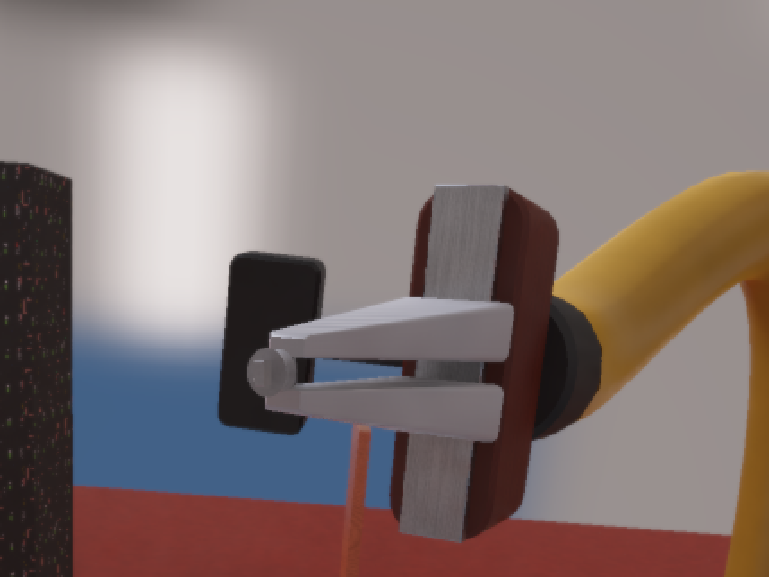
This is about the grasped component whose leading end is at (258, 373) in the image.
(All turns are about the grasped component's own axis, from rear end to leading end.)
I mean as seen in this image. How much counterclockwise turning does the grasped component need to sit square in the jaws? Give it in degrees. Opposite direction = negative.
-6
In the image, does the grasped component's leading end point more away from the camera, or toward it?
toward
